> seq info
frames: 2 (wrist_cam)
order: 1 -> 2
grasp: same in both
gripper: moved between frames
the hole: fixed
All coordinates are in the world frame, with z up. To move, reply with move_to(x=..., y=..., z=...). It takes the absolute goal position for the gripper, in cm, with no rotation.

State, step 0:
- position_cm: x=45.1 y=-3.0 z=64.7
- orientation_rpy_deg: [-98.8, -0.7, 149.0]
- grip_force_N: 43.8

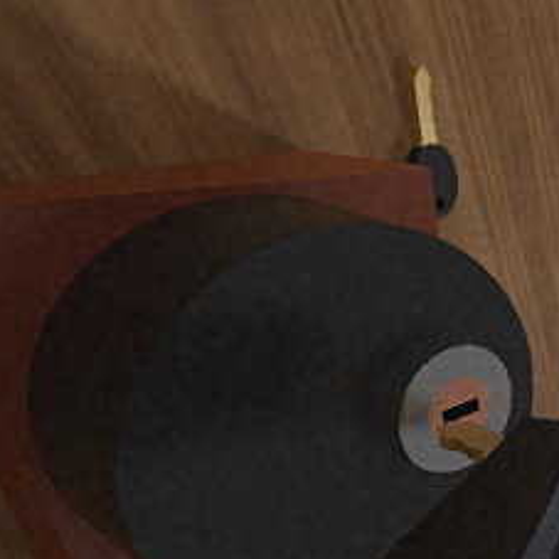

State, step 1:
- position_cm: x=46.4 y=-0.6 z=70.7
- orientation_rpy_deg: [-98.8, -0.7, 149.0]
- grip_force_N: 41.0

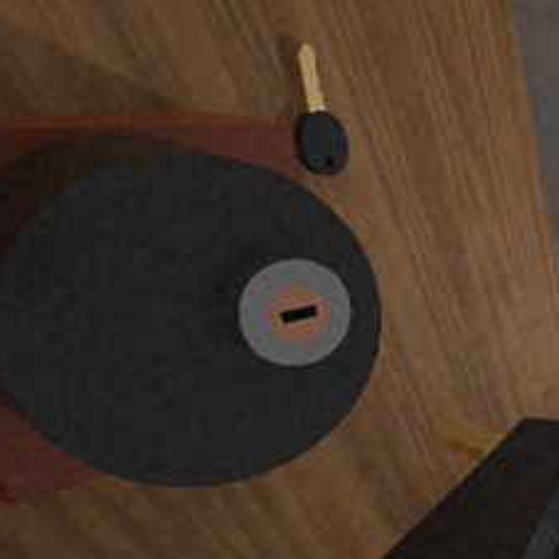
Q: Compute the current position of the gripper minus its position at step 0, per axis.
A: x=1.3 y=2.4 z=6.0
